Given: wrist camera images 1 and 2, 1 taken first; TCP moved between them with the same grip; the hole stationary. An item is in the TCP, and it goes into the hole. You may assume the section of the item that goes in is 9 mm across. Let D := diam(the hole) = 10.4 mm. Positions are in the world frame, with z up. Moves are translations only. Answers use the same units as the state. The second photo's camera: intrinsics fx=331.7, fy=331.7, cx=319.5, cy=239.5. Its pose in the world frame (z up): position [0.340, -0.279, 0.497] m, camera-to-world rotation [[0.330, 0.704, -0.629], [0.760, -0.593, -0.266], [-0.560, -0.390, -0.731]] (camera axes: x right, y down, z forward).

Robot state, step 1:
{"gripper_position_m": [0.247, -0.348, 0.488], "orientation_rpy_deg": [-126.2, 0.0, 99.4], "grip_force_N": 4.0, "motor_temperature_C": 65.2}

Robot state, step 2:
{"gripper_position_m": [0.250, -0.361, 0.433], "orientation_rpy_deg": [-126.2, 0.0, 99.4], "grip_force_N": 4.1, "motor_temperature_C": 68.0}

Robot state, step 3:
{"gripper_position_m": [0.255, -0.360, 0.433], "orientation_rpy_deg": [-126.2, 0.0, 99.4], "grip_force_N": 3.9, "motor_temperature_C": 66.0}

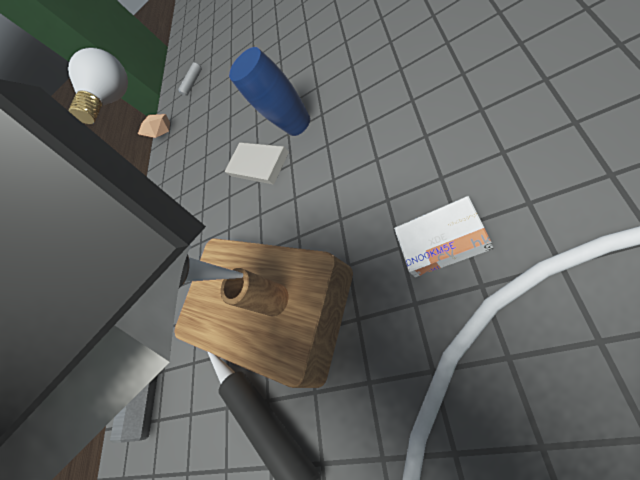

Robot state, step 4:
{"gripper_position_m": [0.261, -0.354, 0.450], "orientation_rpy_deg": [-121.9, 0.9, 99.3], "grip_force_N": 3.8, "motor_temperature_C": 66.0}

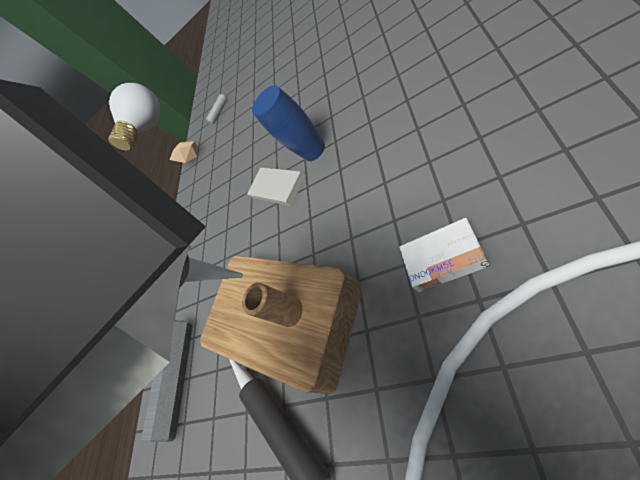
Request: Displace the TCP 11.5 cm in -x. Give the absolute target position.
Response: [0.146, -0.354, 0.450]
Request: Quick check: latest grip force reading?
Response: 3.8 N
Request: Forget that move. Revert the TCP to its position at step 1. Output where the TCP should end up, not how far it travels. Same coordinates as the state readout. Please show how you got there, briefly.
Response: Now at [0.261, -0.354, 0.450]
Move by [-0.014, 0.006, 0.038]
x: 0.261 - 0.014 = 0.247
y: -0.354 + 0.006 = -0.348
z: 0.450 + 0.038 = 0.488
Final answer: [0.247, -0.348, 0.488]
